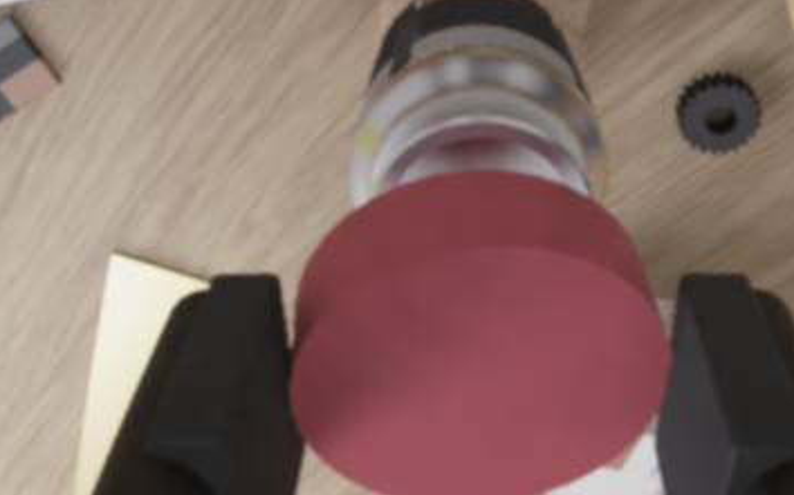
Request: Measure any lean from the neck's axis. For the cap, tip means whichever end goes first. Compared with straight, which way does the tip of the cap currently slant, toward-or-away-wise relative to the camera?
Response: Toward the camera
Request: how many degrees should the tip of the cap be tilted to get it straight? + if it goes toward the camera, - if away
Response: -12°
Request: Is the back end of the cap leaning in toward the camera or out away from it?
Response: away
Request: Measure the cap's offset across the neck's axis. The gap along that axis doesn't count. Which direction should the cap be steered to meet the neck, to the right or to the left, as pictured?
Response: It should be steered to the right.
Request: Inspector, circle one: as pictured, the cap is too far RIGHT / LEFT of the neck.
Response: Left
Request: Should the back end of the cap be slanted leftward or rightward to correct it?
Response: It should be slanted leftward.
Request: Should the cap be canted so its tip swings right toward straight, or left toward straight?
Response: Right
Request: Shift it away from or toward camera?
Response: Away
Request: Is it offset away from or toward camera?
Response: Toward
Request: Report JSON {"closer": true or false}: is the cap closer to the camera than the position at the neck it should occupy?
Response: {"closer": true}
